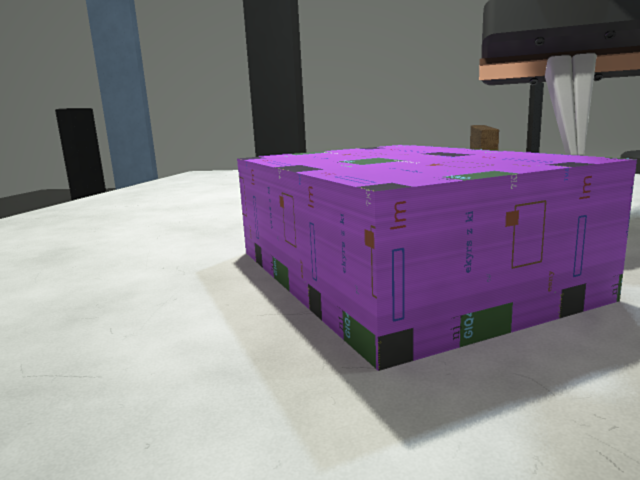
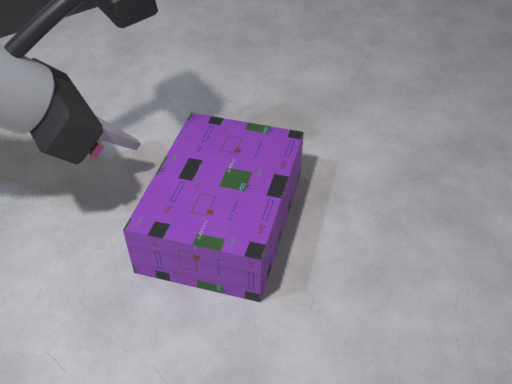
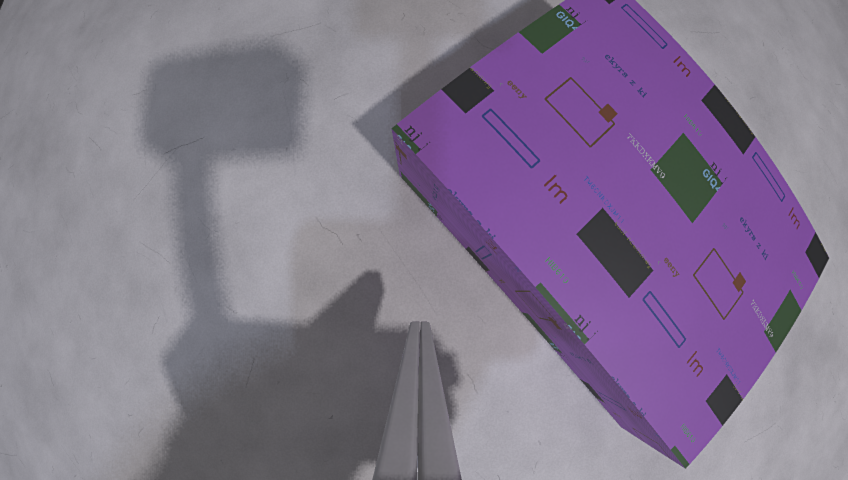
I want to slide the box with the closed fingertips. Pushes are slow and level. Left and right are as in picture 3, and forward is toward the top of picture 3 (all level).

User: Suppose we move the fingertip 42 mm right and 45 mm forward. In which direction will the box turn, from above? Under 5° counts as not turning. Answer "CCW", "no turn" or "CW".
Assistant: CW
